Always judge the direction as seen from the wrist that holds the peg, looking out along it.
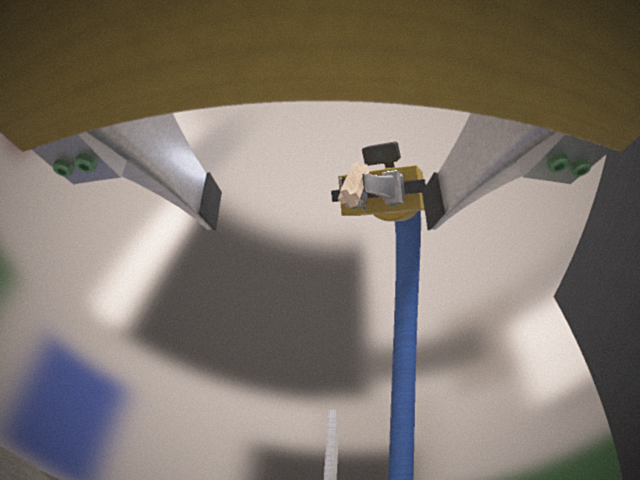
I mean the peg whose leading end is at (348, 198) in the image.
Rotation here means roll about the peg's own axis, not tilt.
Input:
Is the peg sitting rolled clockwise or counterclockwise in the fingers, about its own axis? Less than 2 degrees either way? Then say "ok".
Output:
clockwise

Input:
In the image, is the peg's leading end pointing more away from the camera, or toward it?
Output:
toward
